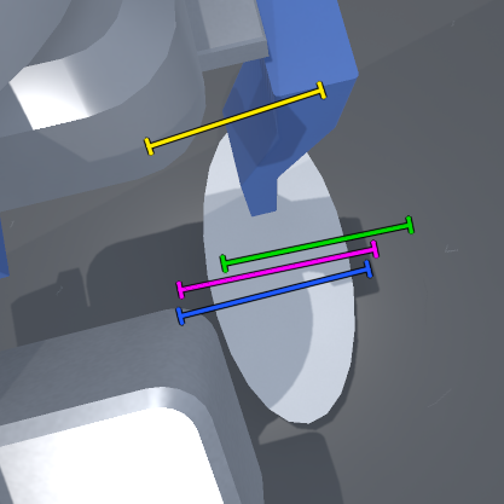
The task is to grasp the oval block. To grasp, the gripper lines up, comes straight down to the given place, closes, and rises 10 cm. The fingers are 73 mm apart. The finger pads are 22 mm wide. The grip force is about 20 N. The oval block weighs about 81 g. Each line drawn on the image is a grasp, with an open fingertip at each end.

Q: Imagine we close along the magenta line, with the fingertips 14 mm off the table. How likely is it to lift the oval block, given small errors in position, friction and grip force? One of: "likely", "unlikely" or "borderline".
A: likely
